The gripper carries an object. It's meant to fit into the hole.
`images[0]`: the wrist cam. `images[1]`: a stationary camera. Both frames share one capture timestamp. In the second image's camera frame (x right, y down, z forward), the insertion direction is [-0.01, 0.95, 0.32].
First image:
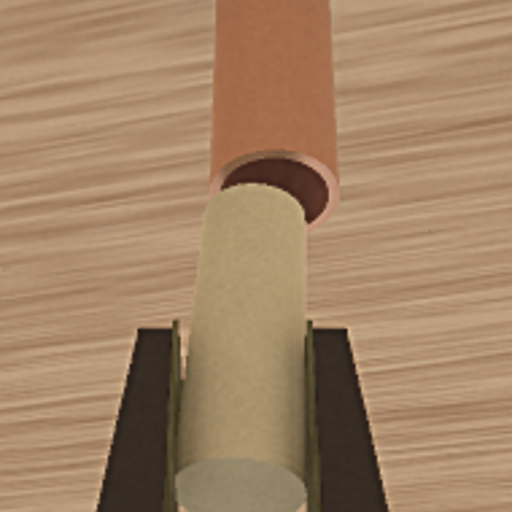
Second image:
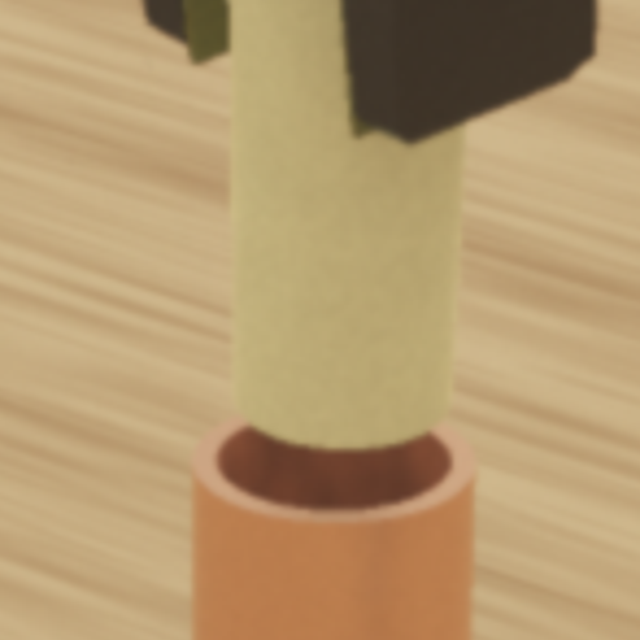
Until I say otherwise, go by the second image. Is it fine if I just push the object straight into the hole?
Not yet. Swing the object's tail end 2° away from the camera, pivoting on its tip. Move the object 1 mm left and 3 mm away from the camera. Then slide it straight in.
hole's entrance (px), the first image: (274, 196)
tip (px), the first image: (254, 219)
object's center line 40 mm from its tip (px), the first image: (240, 458)
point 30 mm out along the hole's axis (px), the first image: (275, 363)
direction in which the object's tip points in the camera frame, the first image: [0.05, -0.82, 0.58]
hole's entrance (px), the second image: (334, 459)
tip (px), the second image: (342, 397)
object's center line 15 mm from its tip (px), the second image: (347, 193)
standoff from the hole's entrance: 6 mm
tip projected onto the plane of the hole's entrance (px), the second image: (341, 480)
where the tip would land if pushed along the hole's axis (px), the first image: (254, 188)
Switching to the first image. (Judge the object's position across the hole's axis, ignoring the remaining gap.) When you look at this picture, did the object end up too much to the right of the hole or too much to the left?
left
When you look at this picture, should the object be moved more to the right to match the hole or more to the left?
right
